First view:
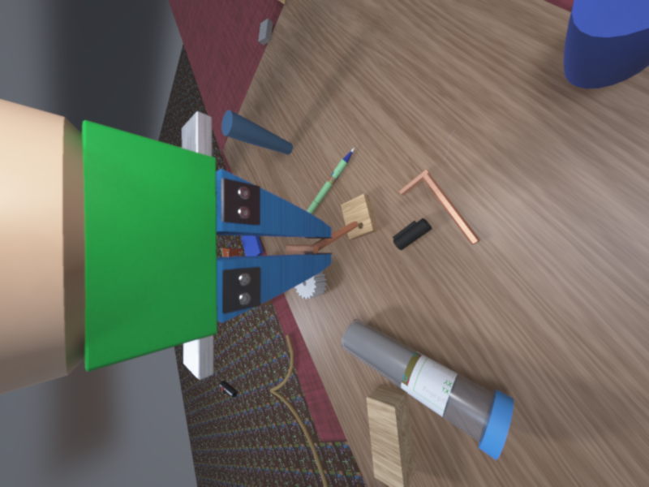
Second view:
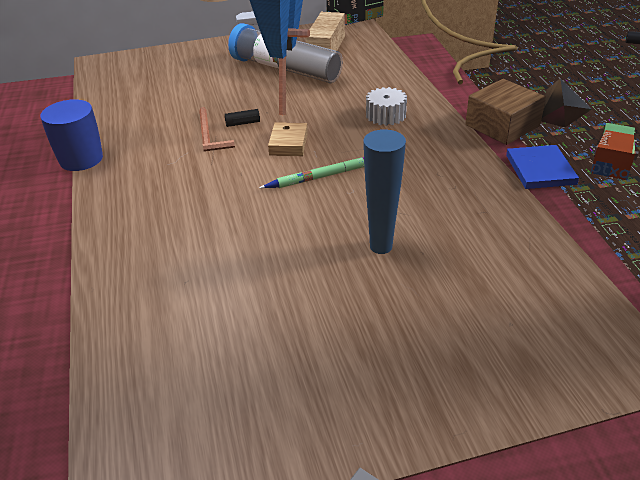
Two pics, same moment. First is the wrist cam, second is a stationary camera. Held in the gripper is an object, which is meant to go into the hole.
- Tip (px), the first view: [355, 223]
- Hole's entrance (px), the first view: [360, 225]
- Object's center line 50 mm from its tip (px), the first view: [323, 243]
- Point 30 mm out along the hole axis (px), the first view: [340, 223]
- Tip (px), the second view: [282, 114]
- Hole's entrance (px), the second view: [286, 127]
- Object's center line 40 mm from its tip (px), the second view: [282, 62]
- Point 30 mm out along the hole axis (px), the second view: [283, 94]
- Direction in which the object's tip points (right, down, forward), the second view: [-0.02, 0.94, 0.34]
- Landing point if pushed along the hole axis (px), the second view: [283, 127]
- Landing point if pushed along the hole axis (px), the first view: [362, 224]
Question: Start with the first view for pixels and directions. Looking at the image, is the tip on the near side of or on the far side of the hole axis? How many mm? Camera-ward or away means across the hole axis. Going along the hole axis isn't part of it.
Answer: Near side, 2.1 mm
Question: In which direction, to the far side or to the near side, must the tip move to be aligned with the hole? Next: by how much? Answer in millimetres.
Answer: Far side, 2.1 mm
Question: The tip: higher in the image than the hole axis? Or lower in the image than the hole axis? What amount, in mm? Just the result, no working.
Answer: Higher, 1.0 mm
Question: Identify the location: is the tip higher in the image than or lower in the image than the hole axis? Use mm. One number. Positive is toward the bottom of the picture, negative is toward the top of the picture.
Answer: -1.0
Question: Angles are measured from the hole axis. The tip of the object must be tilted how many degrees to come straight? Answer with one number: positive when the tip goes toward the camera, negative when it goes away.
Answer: +8°
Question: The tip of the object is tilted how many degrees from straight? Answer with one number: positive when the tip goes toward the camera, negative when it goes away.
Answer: -8°
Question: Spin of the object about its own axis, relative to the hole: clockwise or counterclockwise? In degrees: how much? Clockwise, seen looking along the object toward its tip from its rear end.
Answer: Hard to tell from this view: probably between 44° clockwise and 8° clockwise. I'd look again from closer, or from another side.
